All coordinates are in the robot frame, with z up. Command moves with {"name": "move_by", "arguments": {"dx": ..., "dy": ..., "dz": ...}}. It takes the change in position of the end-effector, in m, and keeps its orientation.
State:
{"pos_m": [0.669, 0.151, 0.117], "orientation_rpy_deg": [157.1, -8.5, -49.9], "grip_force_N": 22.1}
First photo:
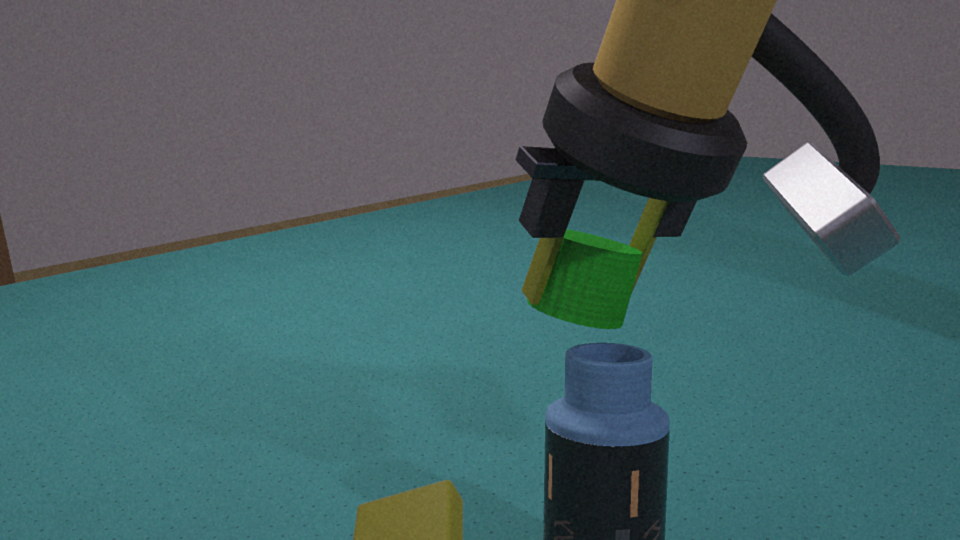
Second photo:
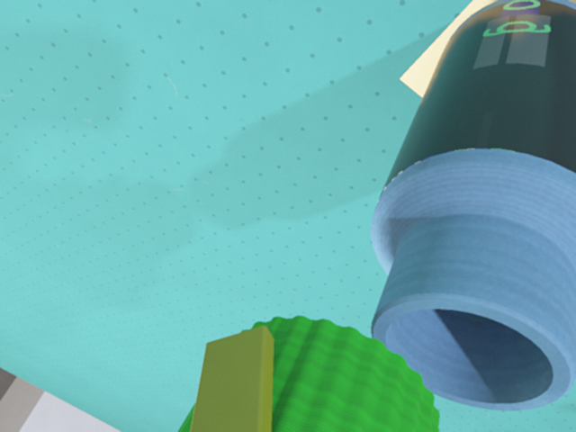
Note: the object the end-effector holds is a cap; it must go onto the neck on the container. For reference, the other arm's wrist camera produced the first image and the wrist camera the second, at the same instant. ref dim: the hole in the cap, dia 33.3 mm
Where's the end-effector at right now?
[0.669, 0.151, 0.117]
